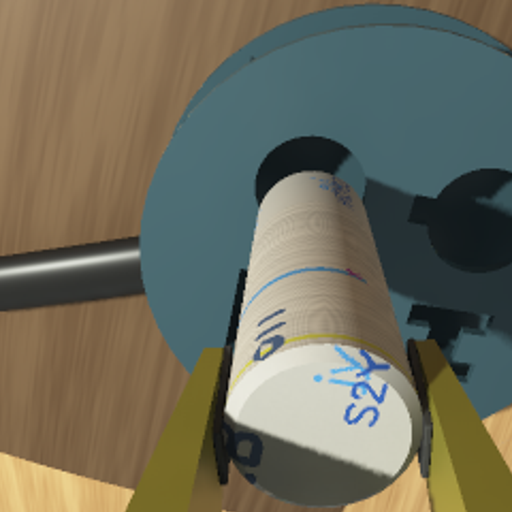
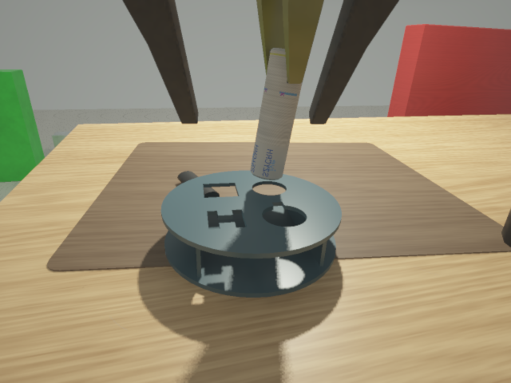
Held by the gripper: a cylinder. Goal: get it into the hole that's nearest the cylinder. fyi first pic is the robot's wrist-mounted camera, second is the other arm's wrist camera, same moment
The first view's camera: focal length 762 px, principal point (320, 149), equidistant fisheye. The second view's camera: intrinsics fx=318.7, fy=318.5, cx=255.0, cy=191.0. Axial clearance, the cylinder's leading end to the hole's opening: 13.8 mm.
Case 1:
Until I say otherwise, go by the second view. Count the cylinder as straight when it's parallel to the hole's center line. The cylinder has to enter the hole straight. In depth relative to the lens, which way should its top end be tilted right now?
Toward the lens
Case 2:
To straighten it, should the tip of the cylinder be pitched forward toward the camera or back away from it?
The tip should be pitched back away from the camera.
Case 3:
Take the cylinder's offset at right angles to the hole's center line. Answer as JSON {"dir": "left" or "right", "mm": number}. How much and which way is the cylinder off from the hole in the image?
{"dir": "left", "mm": 3.9}
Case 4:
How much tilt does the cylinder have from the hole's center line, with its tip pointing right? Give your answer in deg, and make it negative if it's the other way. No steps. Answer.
-8
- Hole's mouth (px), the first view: (310, 188)
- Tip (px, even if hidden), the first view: (311, 222)
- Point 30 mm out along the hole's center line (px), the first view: (311, 234)
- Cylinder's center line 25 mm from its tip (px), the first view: (313, 252)
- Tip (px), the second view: (265, 174)
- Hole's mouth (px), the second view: (269, 187)
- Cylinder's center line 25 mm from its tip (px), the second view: (270, 149)
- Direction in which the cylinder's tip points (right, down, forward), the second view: [-0.17, 0.92, 0.36]
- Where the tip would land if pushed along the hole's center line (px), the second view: (265, 188)
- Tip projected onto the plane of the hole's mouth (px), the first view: (311, 202)
